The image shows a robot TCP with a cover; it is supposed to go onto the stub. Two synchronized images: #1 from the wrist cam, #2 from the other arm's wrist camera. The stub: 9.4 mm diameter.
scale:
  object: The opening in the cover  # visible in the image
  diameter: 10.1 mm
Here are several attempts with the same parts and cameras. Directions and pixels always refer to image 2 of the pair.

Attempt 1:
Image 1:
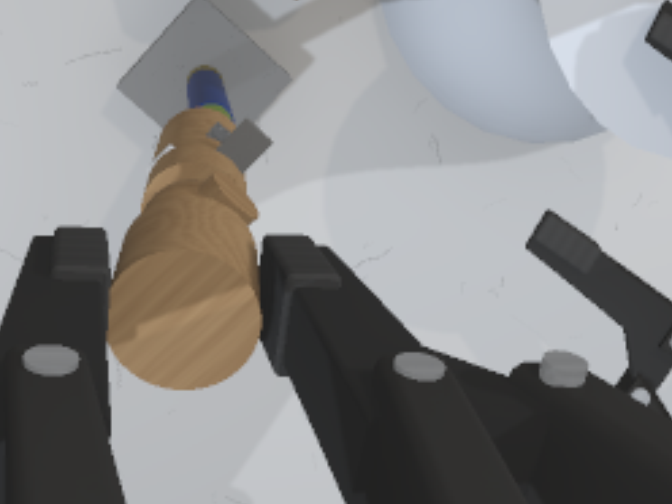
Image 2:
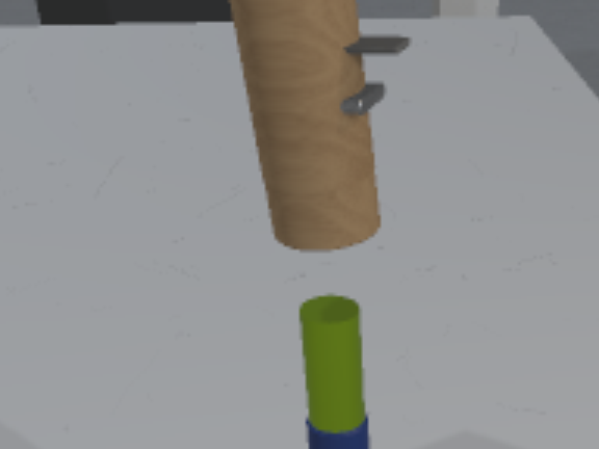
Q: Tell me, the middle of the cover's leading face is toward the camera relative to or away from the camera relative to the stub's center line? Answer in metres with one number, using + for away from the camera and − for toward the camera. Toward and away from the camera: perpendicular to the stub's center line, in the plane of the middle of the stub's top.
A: 0.0034

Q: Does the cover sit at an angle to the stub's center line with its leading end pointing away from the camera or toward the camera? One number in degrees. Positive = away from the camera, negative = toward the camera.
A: -1

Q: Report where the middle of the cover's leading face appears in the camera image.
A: (327, 229)

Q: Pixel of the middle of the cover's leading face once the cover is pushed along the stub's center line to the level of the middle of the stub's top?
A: (332, 298)

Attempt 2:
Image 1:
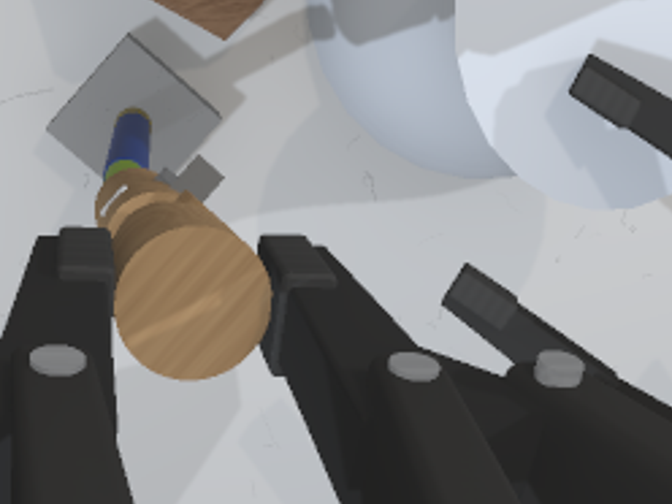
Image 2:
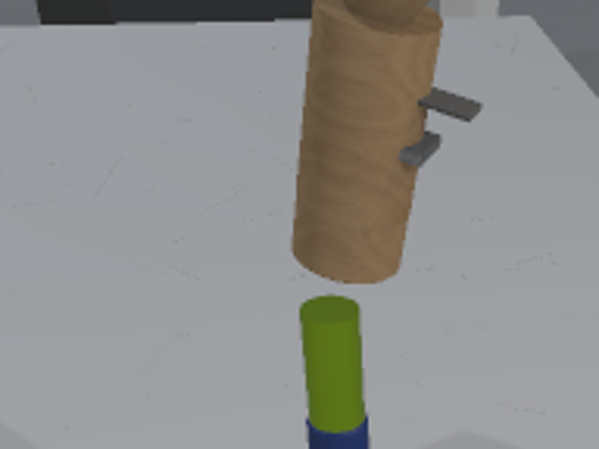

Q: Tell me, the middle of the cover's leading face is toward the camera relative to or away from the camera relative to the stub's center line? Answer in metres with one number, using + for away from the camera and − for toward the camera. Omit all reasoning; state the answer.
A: -0.0024

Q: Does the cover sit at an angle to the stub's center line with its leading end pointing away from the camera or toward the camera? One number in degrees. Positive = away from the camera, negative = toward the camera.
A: 4

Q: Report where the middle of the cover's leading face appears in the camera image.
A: (346, 256)

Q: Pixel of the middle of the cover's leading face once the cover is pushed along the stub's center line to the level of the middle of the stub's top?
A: (349, 315)

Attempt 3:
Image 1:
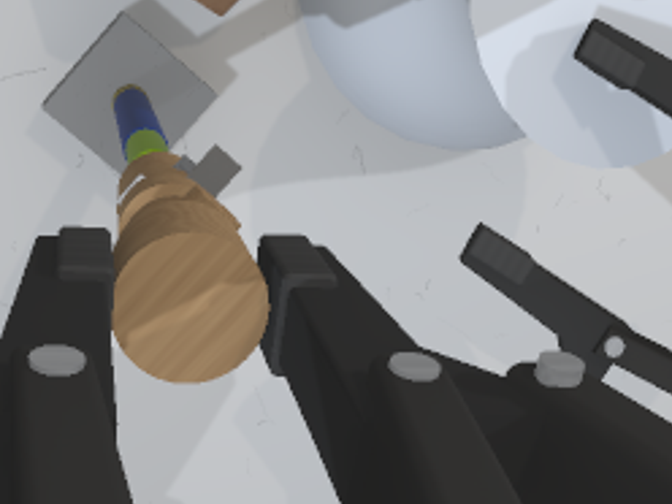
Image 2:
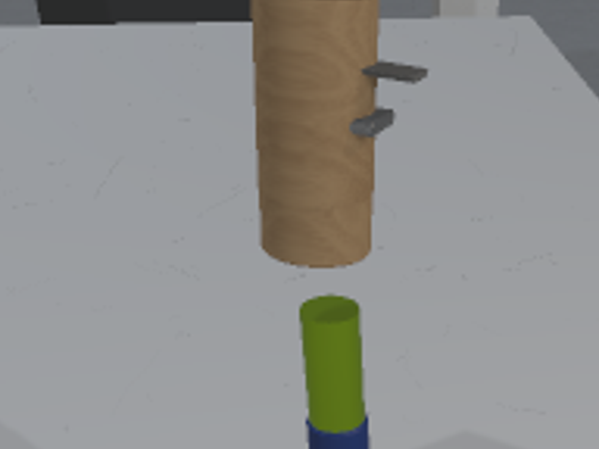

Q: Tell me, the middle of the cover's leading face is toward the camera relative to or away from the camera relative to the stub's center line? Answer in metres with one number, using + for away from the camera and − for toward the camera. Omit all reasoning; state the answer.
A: -0.0008

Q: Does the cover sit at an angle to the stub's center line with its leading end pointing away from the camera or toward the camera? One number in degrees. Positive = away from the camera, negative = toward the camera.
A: -3

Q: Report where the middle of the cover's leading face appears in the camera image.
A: (316, 248)

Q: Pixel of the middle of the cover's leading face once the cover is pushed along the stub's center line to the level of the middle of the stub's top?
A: (321, 311)
